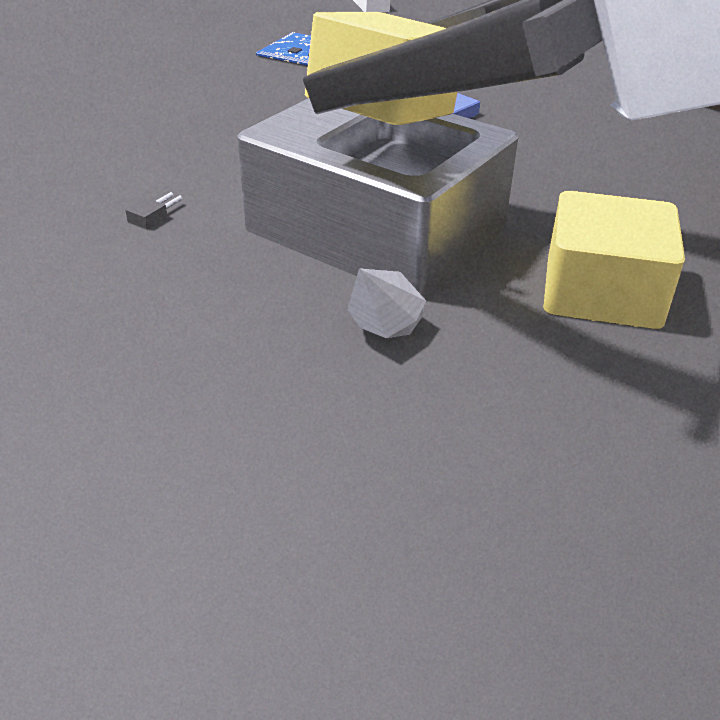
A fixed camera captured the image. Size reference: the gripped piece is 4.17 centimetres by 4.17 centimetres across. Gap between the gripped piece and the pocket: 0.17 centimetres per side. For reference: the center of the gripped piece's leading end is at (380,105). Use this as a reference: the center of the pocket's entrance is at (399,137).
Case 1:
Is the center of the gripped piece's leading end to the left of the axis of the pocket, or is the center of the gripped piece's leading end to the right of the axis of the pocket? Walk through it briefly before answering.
Leading end at (380,105), pocket at (399,137)
Gap along the axis ≈ 12.6 mm
Pushed straight in, it lands at (379,138)
Its miss has a component of 19.8 px to the left
Scale that way ≈ 2.68 px/mm
Offset = 19.8 / 2.68 = 7.4 mm
Final answer: Left

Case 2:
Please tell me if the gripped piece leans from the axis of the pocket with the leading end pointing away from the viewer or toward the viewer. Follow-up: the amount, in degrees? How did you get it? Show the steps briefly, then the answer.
Leading end at (380,105)
20 mm back along its center line: (389,47)
If it were straight, that would be at (382,49)
The difference has a component of 3.4 px away from the viewer
At about 0.97 px/mm, that's 3.4 / 0.97 = 3.5 mm
Its top leans asin(3.5 / 20) = 10° that way, so its leading end points toward the viewer
Final answer: Toward, 10°

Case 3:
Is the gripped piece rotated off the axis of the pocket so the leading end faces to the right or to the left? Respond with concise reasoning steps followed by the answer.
Leading end at (380,105)
20 mm back along its center line: (389,47)
If it were straight, that would be at (382,49)
The difference has a component of 7.2 px to the right
At about 2.86 px/mm, that's 7.2 / 2.86 = 2.5 mm
Its top leans asin(2.5 / 20) = 7° that way, so its leading end points to the left
Final answer: Left

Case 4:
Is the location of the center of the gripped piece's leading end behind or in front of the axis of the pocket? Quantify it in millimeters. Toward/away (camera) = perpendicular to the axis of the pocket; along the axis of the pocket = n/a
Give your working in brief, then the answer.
Leading end at (380,105), pocket at (399,137)
Gap along the axis ≈ 12.6 mm
Pushed straight in, it lands at (379,138)
Its miss has a component of 1.1 px toward the viewer
Scale that way ≈ 1.13 px/mm
Offset = 1.1 / 1.13 = 1.0 mm
Final answer: In front, 1.0 mm

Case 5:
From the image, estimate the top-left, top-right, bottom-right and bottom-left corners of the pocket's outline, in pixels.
(314,142), (383,104), (481,132), (417,176)

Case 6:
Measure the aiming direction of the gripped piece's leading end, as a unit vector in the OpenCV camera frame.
[-0.15, 0.86, 0.49]

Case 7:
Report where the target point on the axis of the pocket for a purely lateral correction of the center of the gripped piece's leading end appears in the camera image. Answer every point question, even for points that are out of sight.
(400,105)
